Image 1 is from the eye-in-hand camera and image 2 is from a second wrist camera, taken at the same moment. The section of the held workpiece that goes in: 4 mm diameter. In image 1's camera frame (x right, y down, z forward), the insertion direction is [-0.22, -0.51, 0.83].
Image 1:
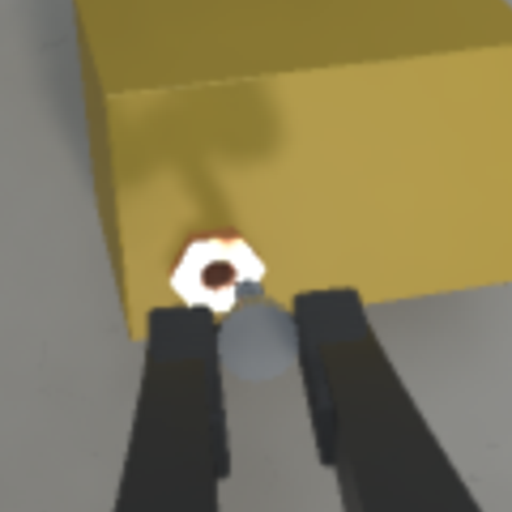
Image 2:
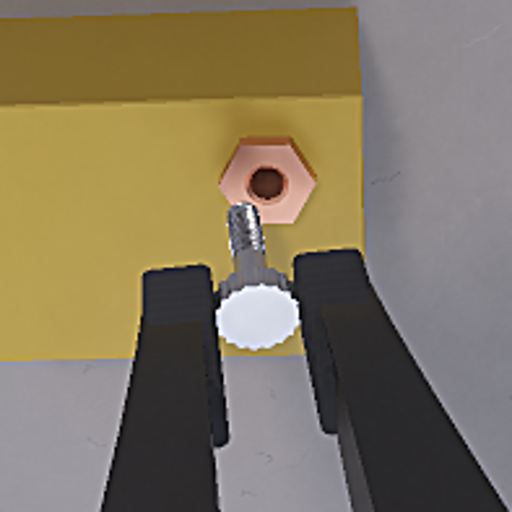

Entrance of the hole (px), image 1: x=218, y=275
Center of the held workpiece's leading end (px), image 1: x=248, y=291
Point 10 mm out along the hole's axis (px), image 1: x=233, y=317
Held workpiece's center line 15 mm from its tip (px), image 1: x=256, y=331
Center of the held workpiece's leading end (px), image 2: x=242, y=213
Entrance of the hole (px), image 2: x=267, y=185
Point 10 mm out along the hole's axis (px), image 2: x=263, y=217
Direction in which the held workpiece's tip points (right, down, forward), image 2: [-0.10, -0.62, 0.78]
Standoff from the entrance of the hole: 6 mm
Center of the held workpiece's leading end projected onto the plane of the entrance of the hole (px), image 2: x=245, y=193
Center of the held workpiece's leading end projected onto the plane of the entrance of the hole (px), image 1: x=238, y=266
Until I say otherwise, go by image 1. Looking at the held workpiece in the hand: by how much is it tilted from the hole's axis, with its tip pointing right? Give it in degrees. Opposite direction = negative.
4
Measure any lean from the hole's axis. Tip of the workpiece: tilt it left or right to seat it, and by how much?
Left by 4°
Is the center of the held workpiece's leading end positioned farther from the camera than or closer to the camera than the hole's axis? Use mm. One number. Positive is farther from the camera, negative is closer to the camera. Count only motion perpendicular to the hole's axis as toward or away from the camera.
0
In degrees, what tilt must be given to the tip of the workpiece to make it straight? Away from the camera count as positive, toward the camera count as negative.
-16°
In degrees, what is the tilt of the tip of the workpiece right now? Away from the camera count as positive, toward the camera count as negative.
+16°
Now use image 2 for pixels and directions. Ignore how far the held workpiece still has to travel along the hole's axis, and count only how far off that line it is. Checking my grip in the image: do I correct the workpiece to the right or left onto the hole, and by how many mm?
Right, 2 mm
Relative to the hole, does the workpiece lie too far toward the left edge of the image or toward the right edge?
It lies too far toward the left edge.
